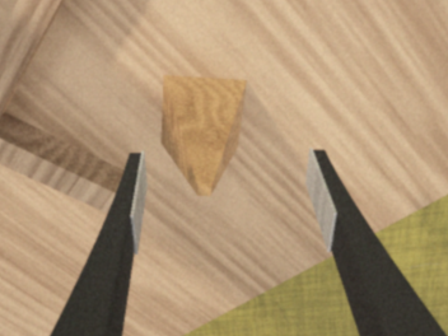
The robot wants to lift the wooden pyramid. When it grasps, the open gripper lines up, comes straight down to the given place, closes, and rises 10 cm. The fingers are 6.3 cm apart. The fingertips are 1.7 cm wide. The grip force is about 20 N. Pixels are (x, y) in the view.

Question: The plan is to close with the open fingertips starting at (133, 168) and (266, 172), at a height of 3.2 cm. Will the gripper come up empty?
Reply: No
